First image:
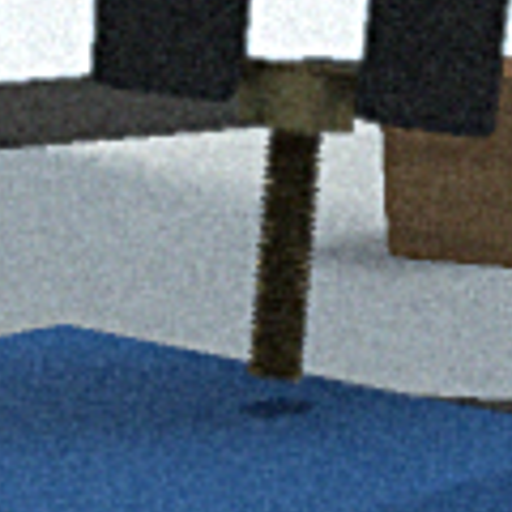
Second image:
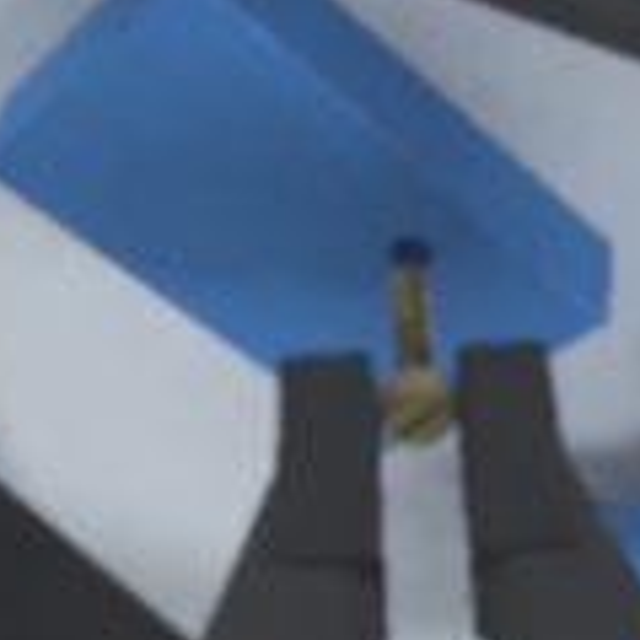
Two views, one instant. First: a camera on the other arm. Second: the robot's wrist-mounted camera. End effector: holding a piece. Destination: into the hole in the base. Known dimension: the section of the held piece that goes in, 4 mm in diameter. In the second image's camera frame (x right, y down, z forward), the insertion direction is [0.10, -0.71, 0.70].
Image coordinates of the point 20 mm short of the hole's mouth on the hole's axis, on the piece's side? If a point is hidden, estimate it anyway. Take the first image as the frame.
(253, 108)
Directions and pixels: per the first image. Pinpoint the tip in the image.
(274, 375)
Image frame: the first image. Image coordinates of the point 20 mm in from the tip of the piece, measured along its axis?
(300, 70)
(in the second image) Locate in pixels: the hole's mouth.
(409, 254)
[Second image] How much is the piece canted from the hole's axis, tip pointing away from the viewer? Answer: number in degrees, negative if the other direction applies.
2
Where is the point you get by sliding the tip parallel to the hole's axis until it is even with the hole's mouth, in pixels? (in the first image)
(277, 412)
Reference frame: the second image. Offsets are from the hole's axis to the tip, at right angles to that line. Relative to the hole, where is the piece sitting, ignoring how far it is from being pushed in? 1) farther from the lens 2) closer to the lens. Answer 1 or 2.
1
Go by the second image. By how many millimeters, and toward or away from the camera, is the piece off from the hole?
1.2 mm away from the camera.
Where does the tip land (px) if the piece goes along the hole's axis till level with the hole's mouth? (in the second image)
(411, 263)
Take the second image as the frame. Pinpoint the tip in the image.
(408, 279)
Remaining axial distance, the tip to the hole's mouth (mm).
2.6 mm
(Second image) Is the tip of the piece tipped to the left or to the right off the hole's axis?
left
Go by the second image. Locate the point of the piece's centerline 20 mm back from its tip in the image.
(417, 420)
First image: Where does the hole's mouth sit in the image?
(276, 408)
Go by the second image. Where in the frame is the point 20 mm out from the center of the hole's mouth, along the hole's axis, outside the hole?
(386, 393)
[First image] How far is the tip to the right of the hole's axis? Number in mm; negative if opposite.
0.0
